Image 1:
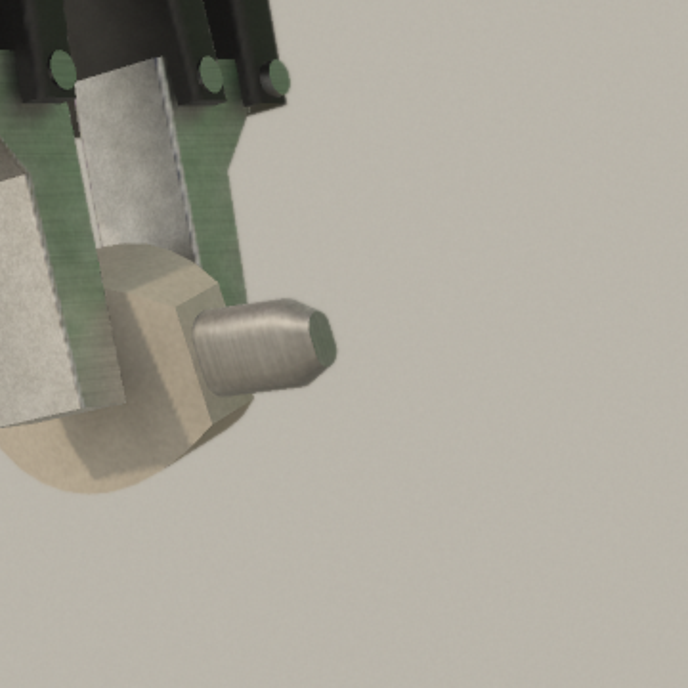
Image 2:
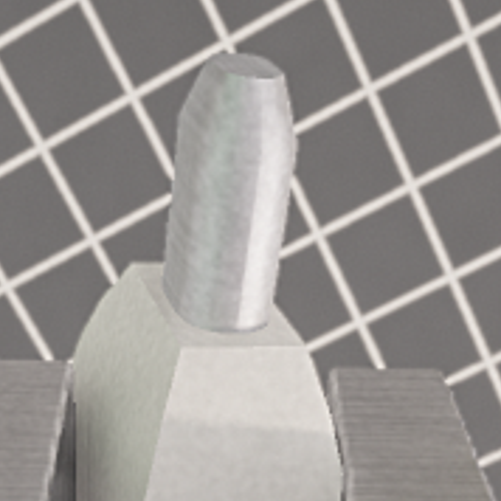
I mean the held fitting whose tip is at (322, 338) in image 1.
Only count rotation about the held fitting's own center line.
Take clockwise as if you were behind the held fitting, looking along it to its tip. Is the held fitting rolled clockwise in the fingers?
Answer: Yes

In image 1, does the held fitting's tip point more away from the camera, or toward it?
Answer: Toward

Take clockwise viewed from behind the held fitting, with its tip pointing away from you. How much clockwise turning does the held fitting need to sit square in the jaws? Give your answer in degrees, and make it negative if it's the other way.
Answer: -16
